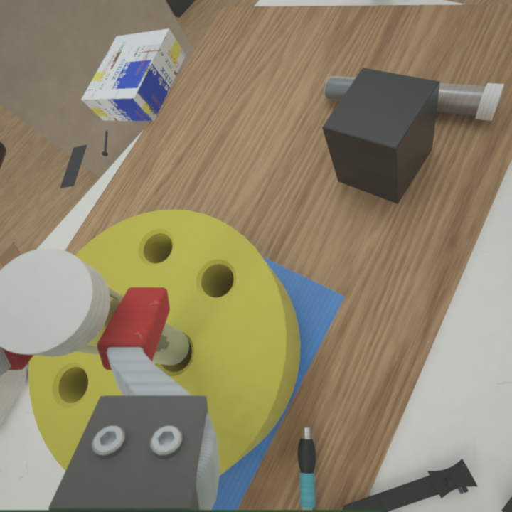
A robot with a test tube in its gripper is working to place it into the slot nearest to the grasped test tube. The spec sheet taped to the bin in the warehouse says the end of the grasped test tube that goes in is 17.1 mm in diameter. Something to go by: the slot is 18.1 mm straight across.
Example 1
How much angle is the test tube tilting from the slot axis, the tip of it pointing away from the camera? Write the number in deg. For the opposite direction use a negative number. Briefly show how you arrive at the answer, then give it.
Tip at (172, 347)
50 mm back along its center line: (140, 335)
If it were straight, that would be at (108, 338)
The difference has a component of 28.5 px towards the camera
At about 2.39 px/mm, that's 28.5 / 2.39 = 11.9 mm
Its rear end leans asin(11.9 / 50) = 14° that way, so its tip points away from the camera
Answer: 14
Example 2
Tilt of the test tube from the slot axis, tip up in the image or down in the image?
Down
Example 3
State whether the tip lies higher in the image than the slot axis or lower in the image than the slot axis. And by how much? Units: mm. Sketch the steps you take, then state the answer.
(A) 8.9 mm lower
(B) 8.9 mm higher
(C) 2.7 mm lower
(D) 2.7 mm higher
Tip at (172, 347), slot at (173, 353)
Gap along the axis ≈ 2.0 mm
Pushed straight in, it lands at (174, 347)
Its miss has a component of 5.6 px up in the image
Scale that way ≈ 2.09 px/mm
Offset = 5.6 / 2.09 = 2.7 mm
Answer: D
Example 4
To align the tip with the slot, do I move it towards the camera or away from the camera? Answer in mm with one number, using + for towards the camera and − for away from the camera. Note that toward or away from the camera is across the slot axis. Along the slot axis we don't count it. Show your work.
Tip at (172, 347), slot at (173, 353)
Gap along the axis ≈ 2.0 mm
Pushed straight in, it lands at (174, 347)
Its miss has a component of 0.4 px away from the camera
Scale that way ≈ 1.81 px/mm
Offset = 0.4 / 1.81 = 0.2 mm
Answer: 0.2
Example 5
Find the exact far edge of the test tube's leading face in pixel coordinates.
(156, 345)
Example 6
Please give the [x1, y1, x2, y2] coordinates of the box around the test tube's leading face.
[156, 331, 187, 363]
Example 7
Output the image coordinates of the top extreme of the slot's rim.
(176, 334)
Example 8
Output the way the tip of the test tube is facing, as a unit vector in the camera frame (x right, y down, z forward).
[0.00, 0.33, 0.94]
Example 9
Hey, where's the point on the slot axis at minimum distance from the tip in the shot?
(171, 352)
